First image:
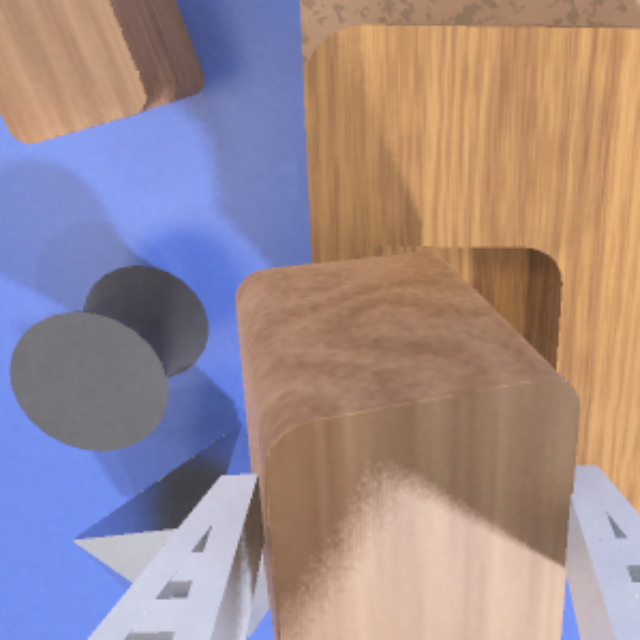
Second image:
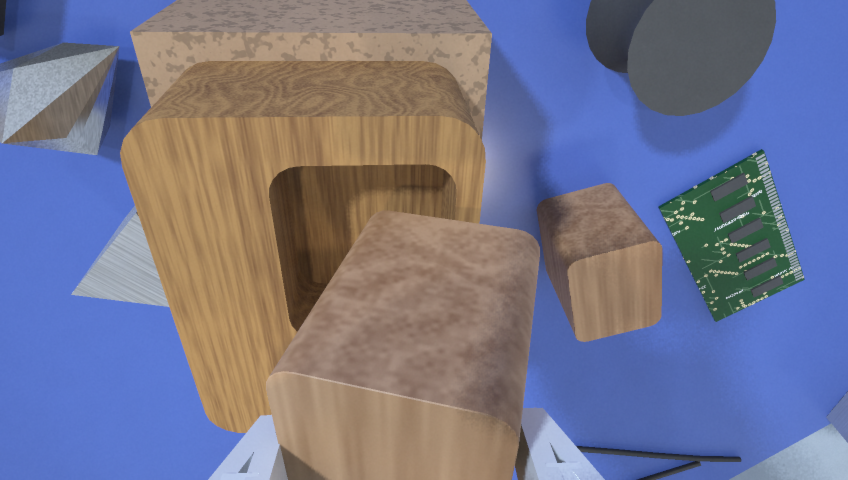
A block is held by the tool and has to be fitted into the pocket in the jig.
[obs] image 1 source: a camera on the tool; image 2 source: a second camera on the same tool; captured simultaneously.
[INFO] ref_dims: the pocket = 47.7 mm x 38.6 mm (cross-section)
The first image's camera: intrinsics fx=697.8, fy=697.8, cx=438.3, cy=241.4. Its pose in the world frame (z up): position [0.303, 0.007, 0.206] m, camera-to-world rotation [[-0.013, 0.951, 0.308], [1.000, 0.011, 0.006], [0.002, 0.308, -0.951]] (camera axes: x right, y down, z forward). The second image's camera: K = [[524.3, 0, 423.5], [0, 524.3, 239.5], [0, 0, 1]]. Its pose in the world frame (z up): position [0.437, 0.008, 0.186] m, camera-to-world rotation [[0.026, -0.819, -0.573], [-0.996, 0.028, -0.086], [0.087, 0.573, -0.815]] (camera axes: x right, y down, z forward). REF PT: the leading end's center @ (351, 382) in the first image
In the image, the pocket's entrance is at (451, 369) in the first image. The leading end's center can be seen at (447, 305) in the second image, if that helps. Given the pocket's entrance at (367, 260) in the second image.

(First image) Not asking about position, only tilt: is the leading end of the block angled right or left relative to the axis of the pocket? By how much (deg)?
Left, 18.9°
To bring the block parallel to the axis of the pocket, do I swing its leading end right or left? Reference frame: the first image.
Right
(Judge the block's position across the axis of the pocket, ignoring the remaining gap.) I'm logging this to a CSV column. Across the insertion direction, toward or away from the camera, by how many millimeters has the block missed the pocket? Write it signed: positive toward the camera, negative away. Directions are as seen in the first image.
2.4
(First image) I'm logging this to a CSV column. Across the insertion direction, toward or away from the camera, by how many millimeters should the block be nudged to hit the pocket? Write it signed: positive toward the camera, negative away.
-2.4
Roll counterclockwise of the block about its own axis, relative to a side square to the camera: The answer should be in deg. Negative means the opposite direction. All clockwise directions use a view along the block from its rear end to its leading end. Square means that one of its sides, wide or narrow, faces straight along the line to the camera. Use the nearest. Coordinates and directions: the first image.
-18.6
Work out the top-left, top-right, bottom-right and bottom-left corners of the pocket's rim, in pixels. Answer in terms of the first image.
(343, 245), (565, 248), (548, 480), (350, 478)
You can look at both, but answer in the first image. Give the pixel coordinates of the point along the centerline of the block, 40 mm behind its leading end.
(426, 552)
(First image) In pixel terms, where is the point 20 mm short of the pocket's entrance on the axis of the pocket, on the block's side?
(454, 431)
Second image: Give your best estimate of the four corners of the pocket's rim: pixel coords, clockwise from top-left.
(264, 166), (458, 163), (446, 332), (292, 339)
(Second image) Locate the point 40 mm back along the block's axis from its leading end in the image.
(393, 474)
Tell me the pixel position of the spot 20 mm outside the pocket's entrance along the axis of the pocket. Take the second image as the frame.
(367, 322)
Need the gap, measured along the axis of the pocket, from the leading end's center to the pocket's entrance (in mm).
11.9 mm
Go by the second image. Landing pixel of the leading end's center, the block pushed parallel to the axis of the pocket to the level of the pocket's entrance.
(441, 271)
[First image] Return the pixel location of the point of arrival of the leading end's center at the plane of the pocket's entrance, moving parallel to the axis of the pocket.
(359, 350)
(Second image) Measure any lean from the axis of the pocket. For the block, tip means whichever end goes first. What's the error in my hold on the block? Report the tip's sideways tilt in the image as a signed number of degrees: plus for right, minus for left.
18.8°
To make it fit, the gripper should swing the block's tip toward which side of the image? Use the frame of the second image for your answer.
Left
